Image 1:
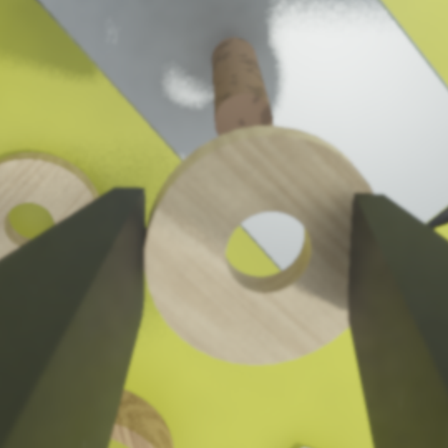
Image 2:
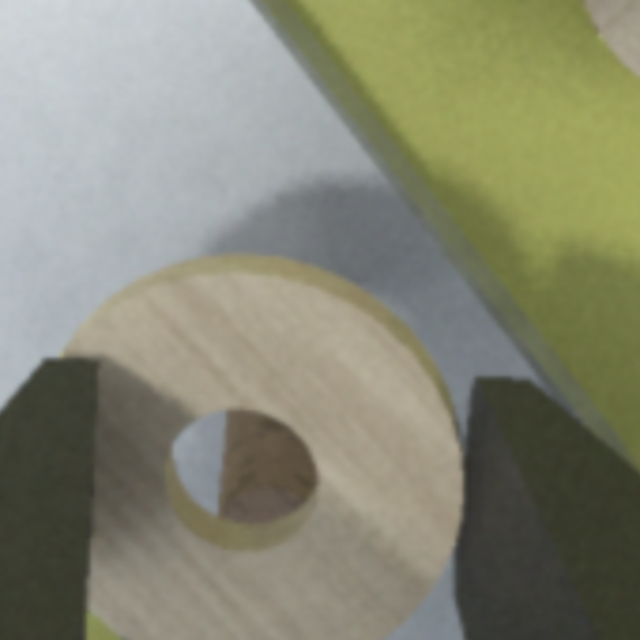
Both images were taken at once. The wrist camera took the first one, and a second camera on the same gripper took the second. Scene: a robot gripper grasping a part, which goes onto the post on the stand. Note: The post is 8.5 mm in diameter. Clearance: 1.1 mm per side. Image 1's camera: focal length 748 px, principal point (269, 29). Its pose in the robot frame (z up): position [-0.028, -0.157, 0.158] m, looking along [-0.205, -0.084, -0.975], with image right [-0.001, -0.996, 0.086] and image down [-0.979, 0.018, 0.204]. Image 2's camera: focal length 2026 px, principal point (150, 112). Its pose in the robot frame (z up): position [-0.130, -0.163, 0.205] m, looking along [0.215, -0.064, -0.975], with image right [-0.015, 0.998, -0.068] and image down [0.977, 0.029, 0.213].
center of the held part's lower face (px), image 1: (263, 237)
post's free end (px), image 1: (244, 122)
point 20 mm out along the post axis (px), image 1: (253, 178)
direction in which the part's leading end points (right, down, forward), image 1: [-0.16, -0.17, 0.97]
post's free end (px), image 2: (269, 539)
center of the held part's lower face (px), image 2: (247, 455)
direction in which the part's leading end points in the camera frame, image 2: [0.15, -0.25, 0.96]
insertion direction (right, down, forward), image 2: [0.07, -0.21, 0.97]
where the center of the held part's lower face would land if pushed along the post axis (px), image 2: (251, 396)
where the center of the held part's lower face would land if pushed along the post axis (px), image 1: (256, 198)
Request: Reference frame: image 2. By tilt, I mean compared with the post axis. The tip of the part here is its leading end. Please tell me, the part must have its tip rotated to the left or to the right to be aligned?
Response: To the left.
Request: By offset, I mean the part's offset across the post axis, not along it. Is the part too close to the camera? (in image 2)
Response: Yes.
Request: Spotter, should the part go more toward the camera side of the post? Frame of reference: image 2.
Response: No
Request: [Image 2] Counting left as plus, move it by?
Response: -1.9 mm
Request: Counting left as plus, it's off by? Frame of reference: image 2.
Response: 1.9 mm
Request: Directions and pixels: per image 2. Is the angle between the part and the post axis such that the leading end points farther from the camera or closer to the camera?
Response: closer
